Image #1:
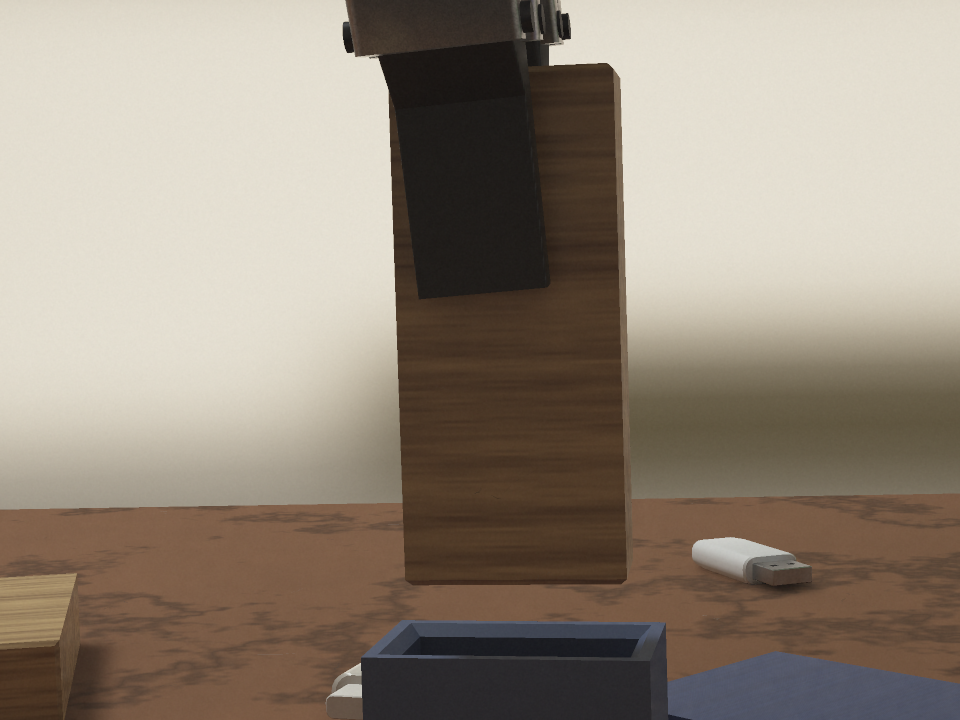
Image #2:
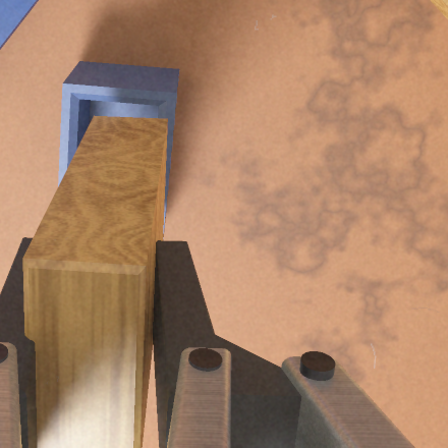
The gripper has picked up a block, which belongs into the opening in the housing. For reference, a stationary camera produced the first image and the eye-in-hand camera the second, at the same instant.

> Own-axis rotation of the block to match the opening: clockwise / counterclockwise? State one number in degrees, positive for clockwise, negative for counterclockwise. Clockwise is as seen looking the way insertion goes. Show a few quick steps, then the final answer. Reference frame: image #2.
Across its tip, its midline runs from [97, 184] to [161, 187]
Matched to the opening, that would run from [97, 182] to [161, 189]
So it's rolled about 3° counterclockwise
Final answer: 3
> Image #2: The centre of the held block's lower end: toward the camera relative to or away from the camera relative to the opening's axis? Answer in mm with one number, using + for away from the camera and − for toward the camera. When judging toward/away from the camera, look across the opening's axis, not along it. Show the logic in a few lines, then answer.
Image #2: tip at [129, 185], opening at [113, 175]
Image #1: tip at [521, 575], opening at [518, 639]
Let g be the gap along the axis, d the offset away from image #2's camera, and s the offset to the right in image #2
s ≈ 4.6 mm
In image #2 it looks 1.3 mm out along the axis: 0.34 g + 0.94 d - 0.03 s = 1.3
In image #1 it looks 10.2 mm out along the axis: 0.98 g + 0.08 d - 0.2 s = 10.2
Solving: g = 11.6 mm, d = -2.7 mm
Final answer: -2.7
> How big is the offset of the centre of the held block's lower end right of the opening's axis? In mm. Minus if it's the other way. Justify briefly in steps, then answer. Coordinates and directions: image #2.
Tip at [129, 185], opening at [113, 175]
Gap along the axis ≈ 11.7 mm
Pushed straight in, it lands at [133, 170]
Its miss has a component of 17.8 px right
Scale that way ≈ 3.84 px/mm
Offset = 17.8 / 3.84 = 4.6 mm
Final answer: 4.6
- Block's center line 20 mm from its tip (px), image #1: [518, 454]
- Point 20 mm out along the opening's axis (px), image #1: [514, 520]
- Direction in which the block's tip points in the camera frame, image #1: [0.03, 1.00, 0.06]
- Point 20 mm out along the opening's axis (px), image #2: [104, 202]
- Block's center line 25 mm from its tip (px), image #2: [119, 225]
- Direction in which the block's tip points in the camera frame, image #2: [0.13, -0.32, 0.94]
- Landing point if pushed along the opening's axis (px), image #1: [523, 646]
